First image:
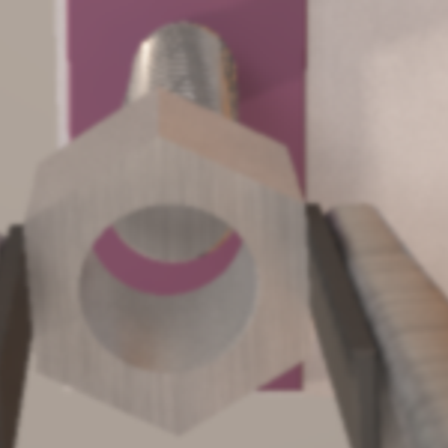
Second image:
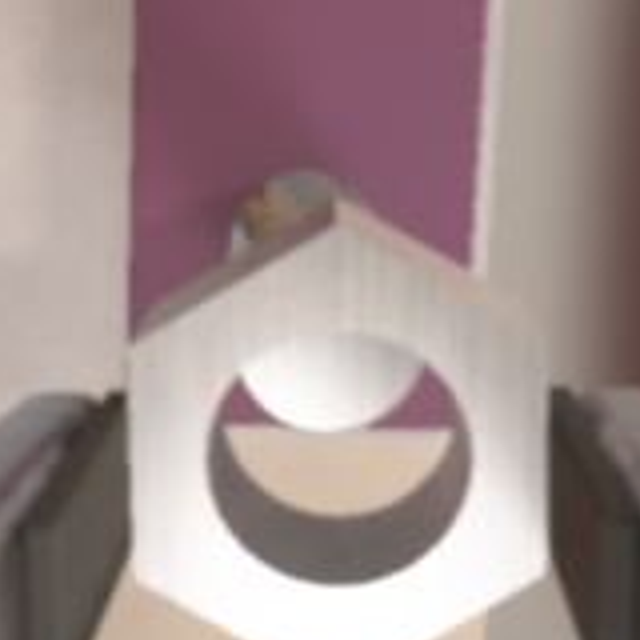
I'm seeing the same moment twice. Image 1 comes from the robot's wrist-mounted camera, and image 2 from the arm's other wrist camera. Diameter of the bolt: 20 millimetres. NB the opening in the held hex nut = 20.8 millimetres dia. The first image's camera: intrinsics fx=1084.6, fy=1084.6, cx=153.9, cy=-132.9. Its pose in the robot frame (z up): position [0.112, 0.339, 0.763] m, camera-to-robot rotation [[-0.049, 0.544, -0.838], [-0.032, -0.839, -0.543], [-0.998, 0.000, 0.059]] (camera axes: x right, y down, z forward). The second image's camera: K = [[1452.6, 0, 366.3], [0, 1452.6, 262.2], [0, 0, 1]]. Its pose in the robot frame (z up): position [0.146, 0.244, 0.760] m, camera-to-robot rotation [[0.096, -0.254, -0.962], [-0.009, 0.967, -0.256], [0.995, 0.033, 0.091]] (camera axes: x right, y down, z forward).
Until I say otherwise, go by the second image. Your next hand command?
Tilt the held hex nut's tail end 4° to the right, pivoting on its leading end. Shift the held hex nut 3 mm toward the top of the picture. Then push it straight on.
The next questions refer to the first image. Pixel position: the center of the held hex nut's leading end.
x=166, y=221
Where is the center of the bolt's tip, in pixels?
x=172, y=200
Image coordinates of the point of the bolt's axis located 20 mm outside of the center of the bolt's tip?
x=165, y=272
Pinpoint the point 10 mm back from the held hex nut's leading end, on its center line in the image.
x=168, y=259
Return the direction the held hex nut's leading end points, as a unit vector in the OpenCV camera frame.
[-0.01, -0.14, 0.99]
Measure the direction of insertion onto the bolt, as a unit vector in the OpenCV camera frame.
[0.06, -0.14, 0.99]
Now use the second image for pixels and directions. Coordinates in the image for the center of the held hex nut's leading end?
x=339, y=403
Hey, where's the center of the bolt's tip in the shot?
x=330, y=339
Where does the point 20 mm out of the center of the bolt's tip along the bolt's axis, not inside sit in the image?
x=344, y=394
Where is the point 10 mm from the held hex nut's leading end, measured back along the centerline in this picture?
x=339, y=436
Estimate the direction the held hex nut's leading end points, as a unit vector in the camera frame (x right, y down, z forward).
[-0.02, -0.17, 0.98]
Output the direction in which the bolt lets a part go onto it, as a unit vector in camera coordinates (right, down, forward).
[-0.08, -0.18, 0.98]
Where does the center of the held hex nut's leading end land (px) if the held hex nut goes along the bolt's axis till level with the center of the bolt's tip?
x=331, y=368
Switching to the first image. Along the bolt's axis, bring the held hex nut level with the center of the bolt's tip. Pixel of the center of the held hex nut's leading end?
x=170, y=180
